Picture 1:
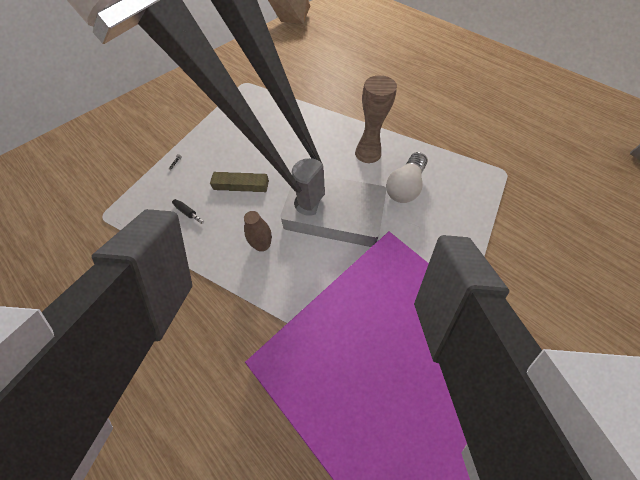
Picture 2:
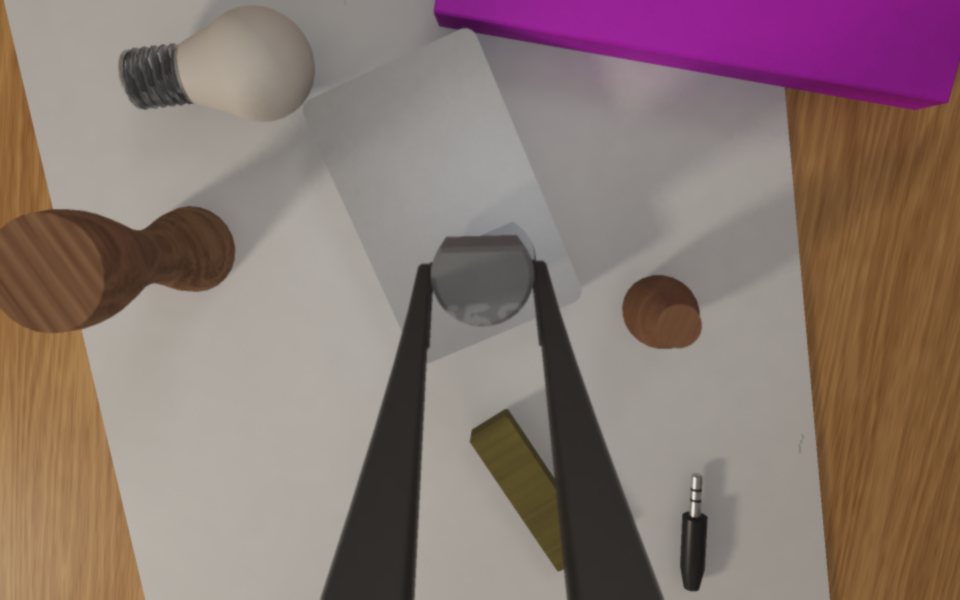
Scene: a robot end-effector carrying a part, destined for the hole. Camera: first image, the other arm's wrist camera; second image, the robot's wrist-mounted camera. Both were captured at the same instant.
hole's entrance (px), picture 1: (309, 202)
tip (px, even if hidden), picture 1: (311, 199)
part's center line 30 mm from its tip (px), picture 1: (308, 175)
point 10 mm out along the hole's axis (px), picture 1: (309, 195)
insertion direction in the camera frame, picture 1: [0.01, 0.48, 0.88]
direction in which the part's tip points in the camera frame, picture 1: [0.05, 0.46, 0.88]
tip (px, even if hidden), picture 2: (482, 259)
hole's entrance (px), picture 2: (490, 261)
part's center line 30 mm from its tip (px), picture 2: (482, 272)
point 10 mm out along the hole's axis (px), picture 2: (489, 265)
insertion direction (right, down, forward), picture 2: [0.04, -0.15, 0.99]
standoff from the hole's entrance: 3 mm
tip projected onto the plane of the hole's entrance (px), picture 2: (482, 259)
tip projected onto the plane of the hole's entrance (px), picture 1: (311, 201)
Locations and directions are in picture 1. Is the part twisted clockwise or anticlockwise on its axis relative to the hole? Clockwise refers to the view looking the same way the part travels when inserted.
clockwise
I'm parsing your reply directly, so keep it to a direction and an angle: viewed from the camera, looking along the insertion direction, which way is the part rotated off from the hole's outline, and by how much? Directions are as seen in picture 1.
clockwise 22°
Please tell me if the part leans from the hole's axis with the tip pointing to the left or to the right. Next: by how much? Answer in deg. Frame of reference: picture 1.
right, 2 deg
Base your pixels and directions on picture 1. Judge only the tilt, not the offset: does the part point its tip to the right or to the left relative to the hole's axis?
right
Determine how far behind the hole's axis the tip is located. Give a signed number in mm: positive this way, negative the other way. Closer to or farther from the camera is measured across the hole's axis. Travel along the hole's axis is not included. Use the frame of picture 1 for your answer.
1
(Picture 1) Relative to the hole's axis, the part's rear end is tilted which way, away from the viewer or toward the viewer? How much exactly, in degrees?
toward, 1 deg
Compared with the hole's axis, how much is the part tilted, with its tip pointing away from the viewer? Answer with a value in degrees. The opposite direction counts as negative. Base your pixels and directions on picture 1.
1
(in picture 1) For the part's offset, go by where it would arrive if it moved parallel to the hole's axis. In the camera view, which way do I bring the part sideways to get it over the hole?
To the left
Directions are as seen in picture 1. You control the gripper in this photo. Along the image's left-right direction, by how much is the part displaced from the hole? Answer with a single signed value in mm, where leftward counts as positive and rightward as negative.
-2 mm
